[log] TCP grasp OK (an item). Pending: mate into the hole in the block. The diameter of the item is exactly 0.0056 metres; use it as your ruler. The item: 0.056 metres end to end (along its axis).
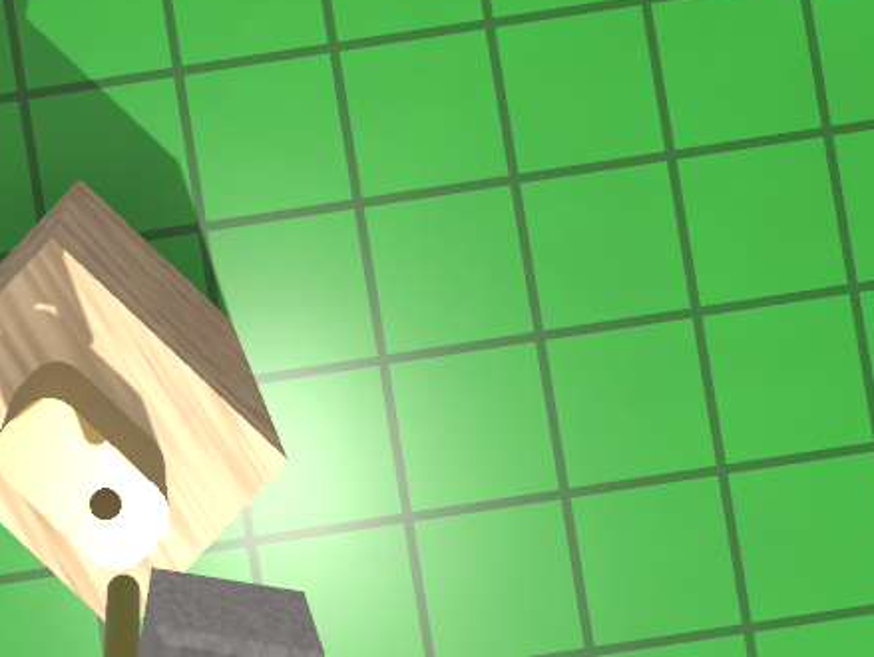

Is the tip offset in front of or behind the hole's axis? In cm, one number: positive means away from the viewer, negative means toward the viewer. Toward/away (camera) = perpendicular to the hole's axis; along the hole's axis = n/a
+0.05
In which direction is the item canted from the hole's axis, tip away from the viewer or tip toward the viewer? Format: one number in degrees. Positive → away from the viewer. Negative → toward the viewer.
0
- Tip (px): x=123, y=591
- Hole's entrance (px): x=105, y=504
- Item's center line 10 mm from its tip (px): x=122, y=630
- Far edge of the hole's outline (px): x=105, y=520
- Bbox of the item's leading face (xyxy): [106, 574, 140, 608]
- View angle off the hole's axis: 27 degrees
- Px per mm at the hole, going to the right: 5.0
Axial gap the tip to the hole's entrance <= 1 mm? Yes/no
No
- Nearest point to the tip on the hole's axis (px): x=100, y=587
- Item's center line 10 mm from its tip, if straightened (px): x=123, y=630
